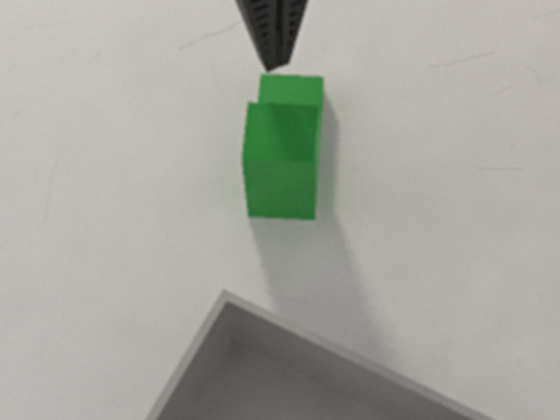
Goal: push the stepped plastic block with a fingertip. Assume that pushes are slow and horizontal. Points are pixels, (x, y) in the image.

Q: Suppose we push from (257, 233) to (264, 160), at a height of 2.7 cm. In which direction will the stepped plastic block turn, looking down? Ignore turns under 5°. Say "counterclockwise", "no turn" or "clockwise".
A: clockwise
